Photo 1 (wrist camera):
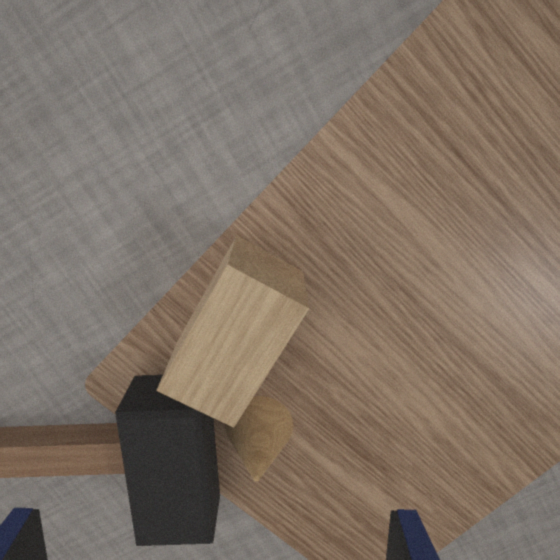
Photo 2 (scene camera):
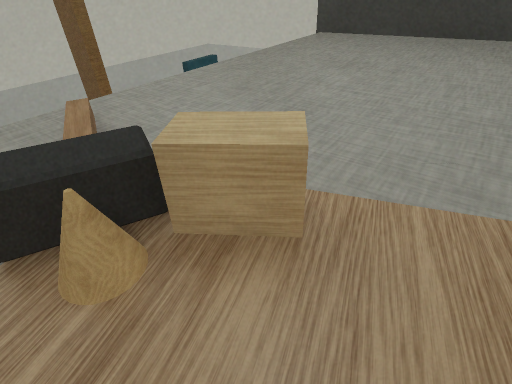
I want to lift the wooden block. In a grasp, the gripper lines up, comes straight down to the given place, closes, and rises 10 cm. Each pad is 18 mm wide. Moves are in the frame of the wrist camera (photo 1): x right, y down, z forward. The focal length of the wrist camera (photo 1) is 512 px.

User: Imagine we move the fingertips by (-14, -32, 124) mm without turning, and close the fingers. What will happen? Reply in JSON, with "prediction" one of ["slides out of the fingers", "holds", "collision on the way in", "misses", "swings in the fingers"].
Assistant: {"prediction": "holds"}

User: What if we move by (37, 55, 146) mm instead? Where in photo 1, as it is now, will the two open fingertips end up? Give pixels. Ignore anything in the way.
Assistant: (236, 502) and (398, 502)

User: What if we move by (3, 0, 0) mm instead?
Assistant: (57, 536) and (400, 537)

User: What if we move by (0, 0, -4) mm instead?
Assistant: (36, 544) and (391, 545)

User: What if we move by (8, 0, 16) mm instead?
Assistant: (99, 508) and (405, 509)
